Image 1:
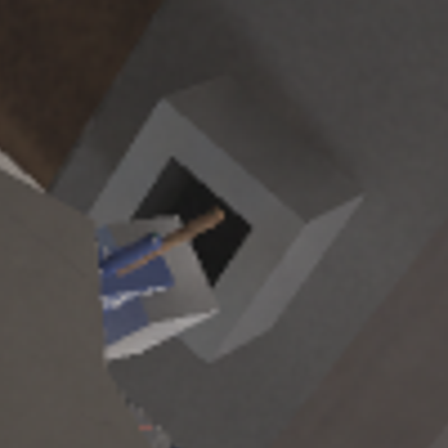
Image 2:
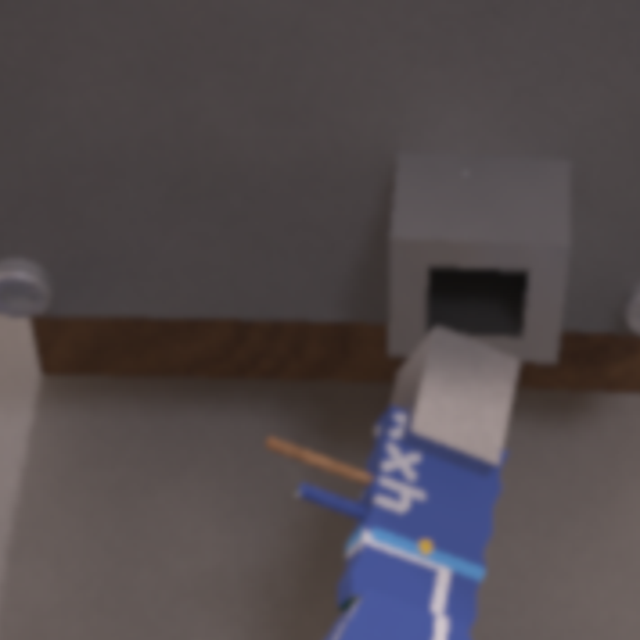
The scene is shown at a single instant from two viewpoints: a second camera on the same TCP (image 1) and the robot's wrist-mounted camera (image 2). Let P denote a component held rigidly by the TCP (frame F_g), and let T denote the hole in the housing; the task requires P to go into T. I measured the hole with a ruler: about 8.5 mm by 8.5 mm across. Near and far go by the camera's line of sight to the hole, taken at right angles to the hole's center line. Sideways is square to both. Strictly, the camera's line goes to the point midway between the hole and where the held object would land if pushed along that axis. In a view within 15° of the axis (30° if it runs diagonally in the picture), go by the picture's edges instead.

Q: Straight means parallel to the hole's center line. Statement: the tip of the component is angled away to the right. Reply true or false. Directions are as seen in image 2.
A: true
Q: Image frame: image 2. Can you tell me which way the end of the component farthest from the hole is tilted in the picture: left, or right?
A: Left
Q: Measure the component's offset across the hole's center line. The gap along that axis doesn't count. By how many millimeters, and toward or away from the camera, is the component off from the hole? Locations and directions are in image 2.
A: 4 mm toward the camera.
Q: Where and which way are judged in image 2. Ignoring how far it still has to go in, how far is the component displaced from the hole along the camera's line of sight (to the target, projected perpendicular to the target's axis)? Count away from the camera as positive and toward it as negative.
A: -4 mm
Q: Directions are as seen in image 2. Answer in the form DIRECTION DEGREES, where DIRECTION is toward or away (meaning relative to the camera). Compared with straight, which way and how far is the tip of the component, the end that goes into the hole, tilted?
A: toward 5
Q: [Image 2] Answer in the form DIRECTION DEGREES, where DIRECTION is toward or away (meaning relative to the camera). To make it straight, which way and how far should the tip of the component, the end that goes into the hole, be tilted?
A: away 5
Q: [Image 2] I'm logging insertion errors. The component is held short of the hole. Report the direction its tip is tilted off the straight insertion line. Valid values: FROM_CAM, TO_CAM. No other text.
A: TO_CAM
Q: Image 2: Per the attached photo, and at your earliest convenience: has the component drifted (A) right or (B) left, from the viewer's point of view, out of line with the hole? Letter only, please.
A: B
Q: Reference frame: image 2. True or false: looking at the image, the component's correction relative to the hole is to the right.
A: True
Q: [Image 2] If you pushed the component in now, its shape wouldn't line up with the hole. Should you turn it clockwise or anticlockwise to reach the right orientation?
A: Turn it anticlockwise.
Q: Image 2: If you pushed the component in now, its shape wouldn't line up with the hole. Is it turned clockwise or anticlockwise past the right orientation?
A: It's turned clockwise past it.
